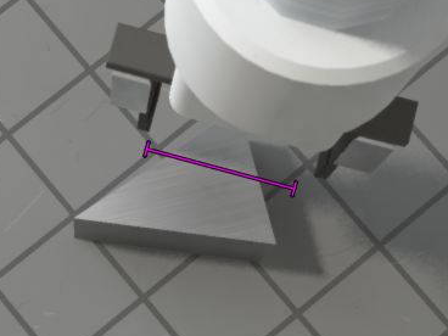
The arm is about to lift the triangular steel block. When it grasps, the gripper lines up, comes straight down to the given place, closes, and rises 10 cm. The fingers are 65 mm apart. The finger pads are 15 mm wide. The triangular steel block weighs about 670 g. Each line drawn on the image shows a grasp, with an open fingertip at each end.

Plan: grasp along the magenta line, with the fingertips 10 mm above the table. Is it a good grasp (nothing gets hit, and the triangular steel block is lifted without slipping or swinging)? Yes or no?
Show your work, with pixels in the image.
Open fingertips: [146, 149] and [294, 188]
Way in: clear.
The fingers overlap it by 30 mm from their tips.
They meet a corner or a slope.
That's too steep for friction to hold.
Answer: No
